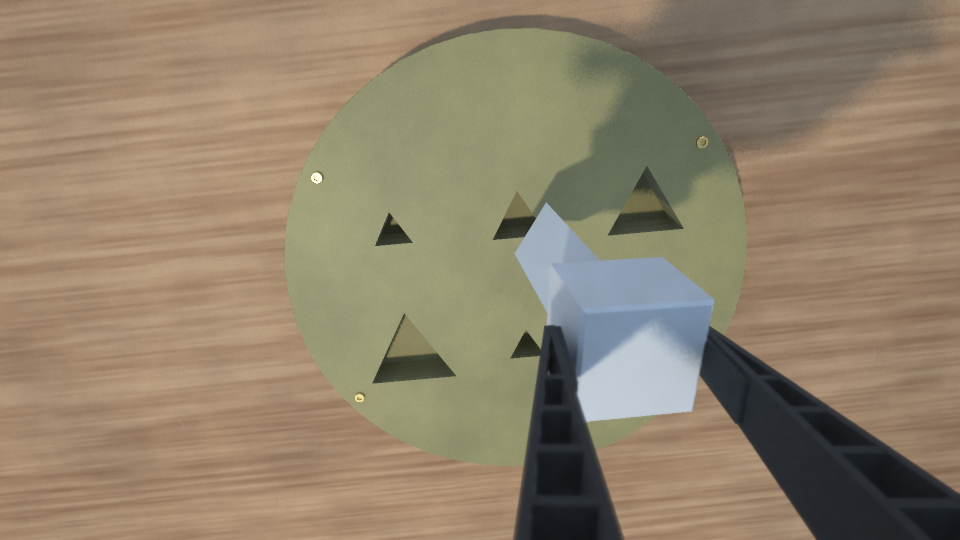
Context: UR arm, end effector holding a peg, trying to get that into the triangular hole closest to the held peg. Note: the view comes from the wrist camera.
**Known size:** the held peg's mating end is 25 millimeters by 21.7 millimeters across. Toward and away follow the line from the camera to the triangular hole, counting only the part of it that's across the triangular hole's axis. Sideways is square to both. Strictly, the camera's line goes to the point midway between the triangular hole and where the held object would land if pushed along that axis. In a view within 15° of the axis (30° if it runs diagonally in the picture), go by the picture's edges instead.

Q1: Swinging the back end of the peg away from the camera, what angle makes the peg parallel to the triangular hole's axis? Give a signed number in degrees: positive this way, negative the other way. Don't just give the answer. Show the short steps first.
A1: If it were straight, the peg would be seen about 18° from end-on
It's seen about 25° from end-on
Its back end leans 25 - 18 = 7° away from the camera, so its tip points towards the camera
Final answer: -7
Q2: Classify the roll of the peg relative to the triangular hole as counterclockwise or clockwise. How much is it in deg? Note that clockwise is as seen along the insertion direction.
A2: 5° clockwise
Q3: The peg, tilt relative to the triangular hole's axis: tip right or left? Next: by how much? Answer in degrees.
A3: 5° left
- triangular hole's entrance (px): [518, 222]
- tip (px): [544, 235]
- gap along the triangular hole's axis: 26.6 mm
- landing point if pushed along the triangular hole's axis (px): [536, 219]
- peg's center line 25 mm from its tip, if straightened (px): [553, 254]
